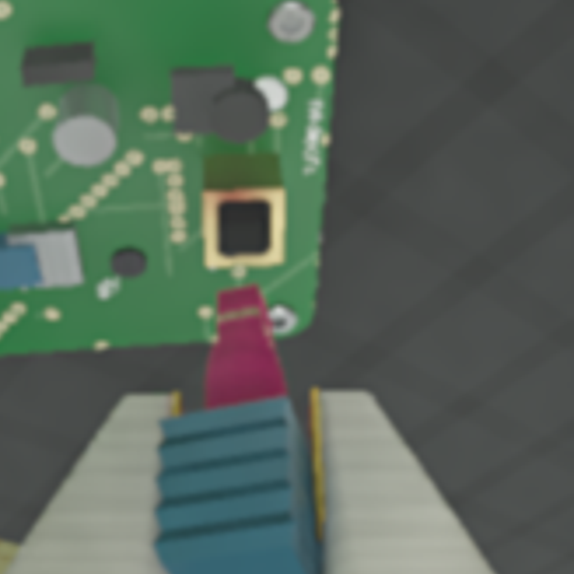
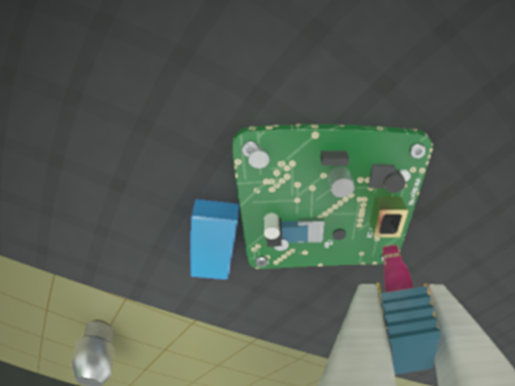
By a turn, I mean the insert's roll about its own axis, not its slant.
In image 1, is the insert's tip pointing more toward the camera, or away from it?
Away
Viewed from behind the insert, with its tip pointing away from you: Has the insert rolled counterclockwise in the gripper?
Yes
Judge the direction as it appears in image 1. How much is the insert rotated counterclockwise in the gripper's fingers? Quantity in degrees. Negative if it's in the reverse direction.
14
